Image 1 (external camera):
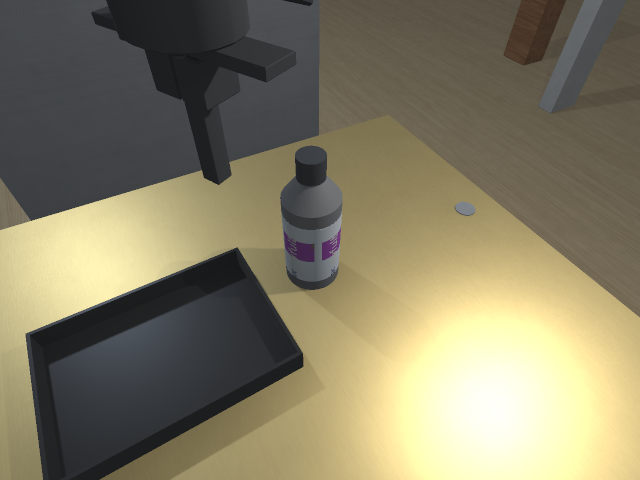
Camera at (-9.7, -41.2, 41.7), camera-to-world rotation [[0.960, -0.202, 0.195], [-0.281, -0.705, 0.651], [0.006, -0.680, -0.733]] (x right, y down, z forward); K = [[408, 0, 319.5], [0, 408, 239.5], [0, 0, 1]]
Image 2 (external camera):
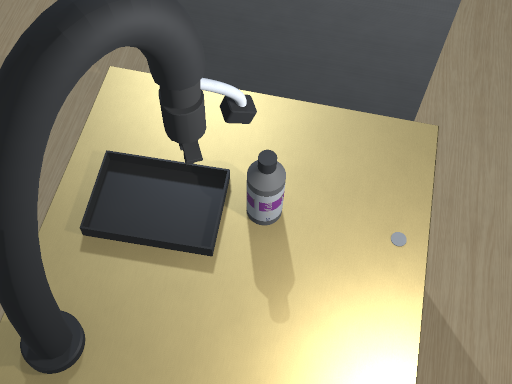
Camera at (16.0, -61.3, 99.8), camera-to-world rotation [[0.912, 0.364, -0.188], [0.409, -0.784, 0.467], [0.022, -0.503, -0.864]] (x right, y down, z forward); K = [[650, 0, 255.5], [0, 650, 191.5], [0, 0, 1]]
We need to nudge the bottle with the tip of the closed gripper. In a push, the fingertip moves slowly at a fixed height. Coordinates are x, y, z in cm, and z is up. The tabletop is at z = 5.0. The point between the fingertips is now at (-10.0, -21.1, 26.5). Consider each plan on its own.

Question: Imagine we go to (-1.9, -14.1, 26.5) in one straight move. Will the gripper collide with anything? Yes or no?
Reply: No

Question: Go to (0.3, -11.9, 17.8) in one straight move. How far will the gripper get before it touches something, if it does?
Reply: About 11.5 cm

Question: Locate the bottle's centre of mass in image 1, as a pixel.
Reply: (311, 229)

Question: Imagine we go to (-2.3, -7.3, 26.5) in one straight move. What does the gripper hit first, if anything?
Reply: Nothing

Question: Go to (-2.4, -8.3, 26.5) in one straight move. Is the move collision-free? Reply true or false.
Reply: true
